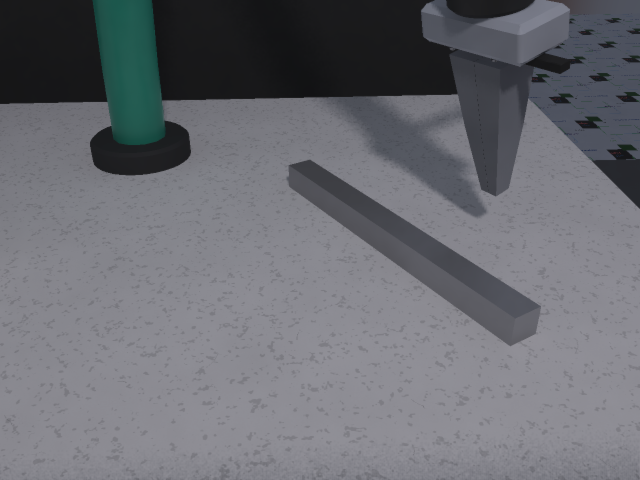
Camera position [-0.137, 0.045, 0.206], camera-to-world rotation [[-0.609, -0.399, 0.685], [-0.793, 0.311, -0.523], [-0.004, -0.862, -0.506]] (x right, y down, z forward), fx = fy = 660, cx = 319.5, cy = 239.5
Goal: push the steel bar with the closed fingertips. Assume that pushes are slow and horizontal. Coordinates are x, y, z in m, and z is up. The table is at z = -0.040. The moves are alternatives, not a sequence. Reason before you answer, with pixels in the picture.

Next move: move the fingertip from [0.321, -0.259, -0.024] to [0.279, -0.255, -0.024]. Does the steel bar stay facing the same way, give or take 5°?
Center of mass: [390, 234]
Path: [278, 151] to [302, 168]
The line of the push goes through the center of mass.
That leaves almost no lever to turn it.
Answer: Yes.

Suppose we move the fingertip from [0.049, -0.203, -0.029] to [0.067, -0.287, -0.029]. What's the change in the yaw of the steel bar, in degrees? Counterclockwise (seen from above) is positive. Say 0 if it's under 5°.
Center of mass: [390, 234]
Path: [467, 329] to [534, 266]
Looking along the push, its line passes 0.097 m right of the center of mass.
Pushing on the right turns it counterclockwise.
Answer: 25
